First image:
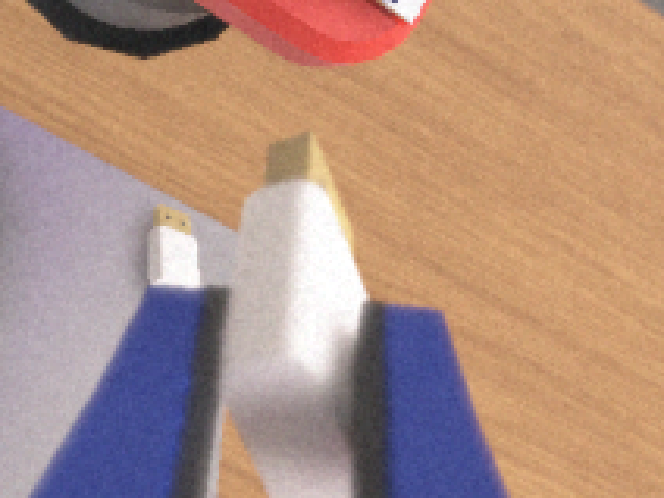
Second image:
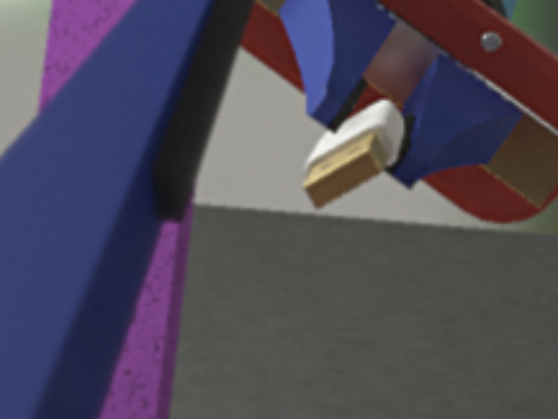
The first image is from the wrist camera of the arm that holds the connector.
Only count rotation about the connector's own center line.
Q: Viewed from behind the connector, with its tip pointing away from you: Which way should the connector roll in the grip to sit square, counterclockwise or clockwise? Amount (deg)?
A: Clockwise, 24.1°
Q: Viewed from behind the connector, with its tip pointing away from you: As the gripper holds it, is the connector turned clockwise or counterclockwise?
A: Counterclockwise
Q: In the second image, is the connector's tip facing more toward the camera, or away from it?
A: Toward
